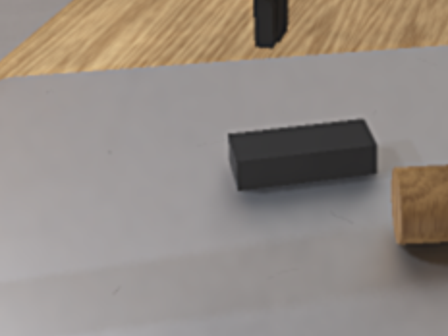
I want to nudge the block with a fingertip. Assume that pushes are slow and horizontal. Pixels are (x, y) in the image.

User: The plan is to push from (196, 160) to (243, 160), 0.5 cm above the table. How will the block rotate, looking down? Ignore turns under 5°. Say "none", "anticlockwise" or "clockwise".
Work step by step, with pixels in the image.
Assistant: In the image, it goes mostly right.
The center of mass is at (302, 153). Projected to the push's height, it's at (302, 160).
The push's line passes through the center of mass.
Pushing right, through the center of mass, slides it with almost no turn.
Answer: none
